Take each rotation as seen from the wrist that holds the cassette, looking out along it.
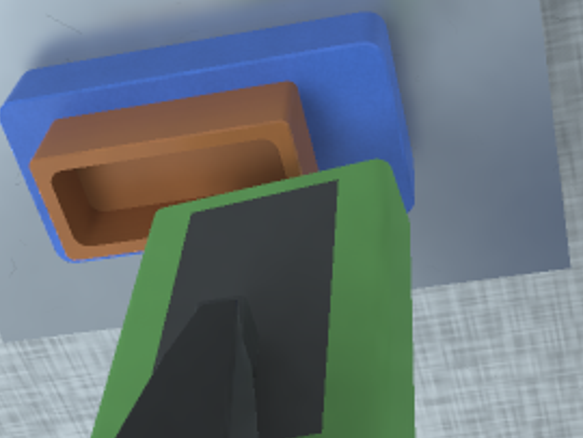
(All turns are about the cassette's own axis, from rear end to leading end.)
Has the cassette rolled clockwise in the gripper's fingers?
No
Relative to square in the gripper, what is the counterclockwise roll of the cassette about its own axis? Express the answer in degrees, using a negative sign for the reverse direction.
+5
